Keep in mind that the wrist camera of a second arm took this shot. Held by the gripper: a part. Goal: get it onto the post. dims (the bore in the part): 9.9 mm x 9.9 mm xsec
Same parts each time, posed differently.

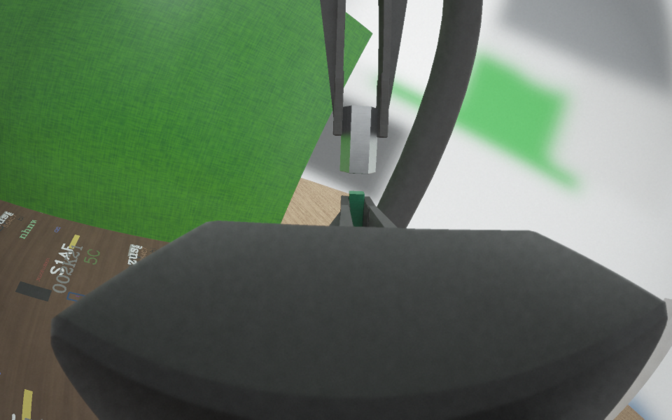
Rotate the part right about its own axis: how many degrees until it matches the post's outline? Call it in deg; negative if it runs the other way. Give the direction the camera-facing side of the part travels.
0
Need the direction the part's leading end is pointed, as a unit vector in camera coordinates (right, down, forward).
[-0.04, 0.96, 0.27]

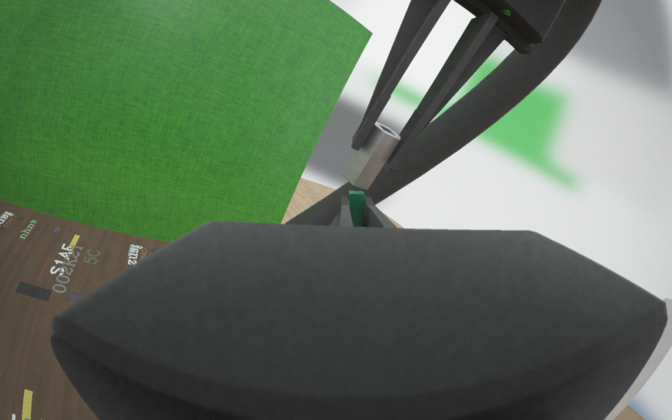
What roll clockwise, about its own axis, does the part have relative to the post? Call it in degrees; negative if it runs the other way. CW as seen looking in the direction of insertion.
-19
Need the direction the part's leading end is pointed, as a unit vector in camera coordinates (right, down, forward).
[-0.46, 0.73, 0.52]

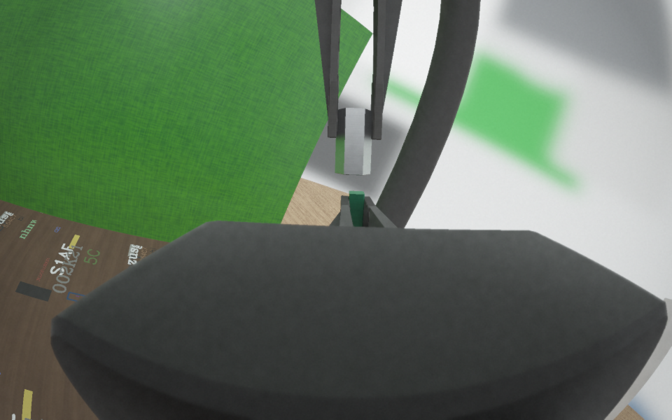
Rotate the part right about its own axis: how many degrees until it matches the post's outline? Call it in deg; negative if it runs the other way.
0
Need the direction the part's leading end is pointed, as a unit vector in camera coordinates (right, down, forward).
[-0.03, 0.97, 0.23]

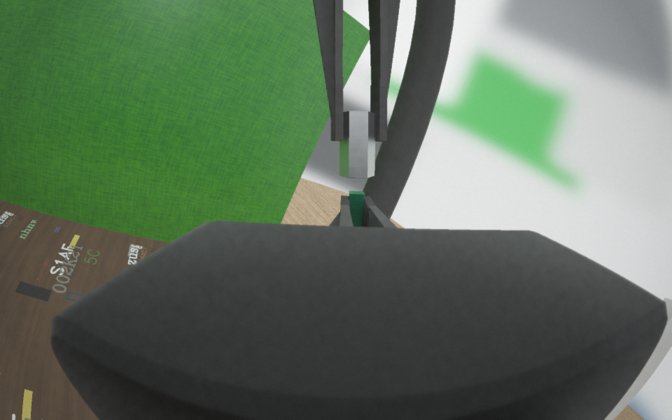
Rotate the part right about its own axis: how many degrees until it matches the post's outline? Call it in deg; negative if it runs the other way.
-1
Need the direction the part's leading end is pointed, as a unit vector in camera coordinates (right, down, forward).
[0.00, 0.96, 0.27]

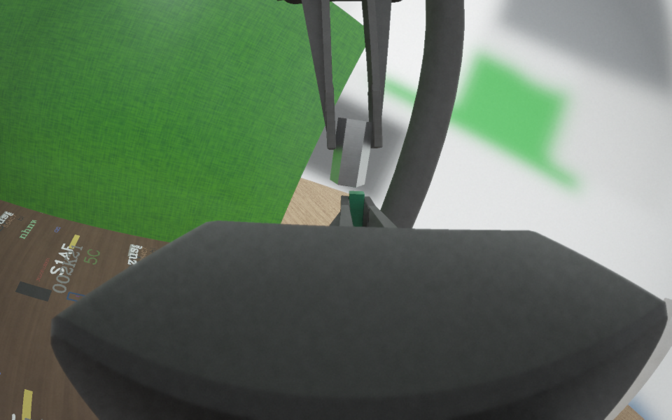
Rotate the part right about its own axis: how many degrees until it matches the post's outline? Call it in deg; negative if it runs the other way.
1
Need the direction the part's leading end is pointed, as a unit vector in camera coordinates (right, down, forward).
[-0.14, 0.93, 0.35]

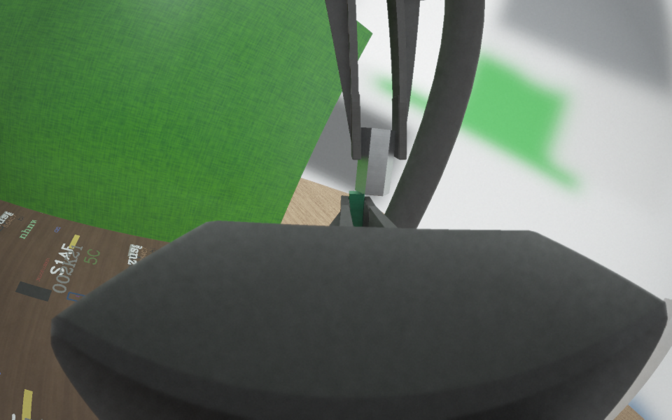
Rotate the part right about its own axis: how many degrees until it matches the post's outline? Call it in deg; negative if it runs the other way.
0
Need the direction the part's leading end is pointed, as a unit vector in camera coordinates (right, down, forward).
[-0.08, 0.95, 0.30]

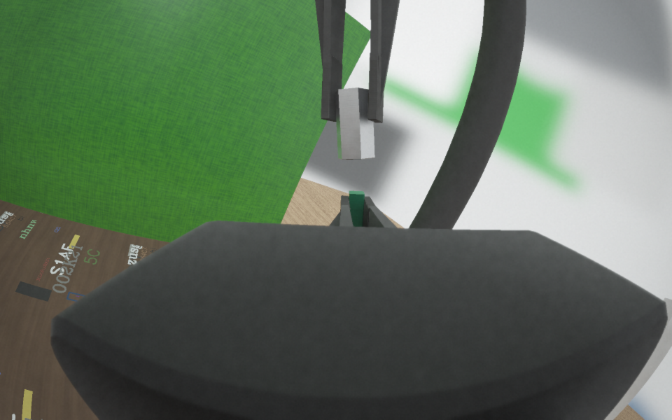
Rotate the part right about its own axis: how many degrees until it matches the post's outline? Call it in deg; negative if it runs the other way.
18
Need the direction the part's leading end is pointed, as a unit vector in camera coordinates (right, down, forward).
[0.05, 0.96, 0.27]

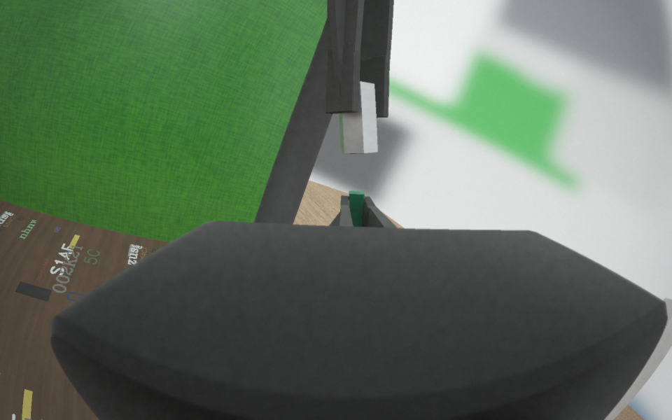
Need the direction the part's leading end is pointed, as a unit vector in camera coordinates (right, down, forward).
[0.05, 0.96, 0.27]
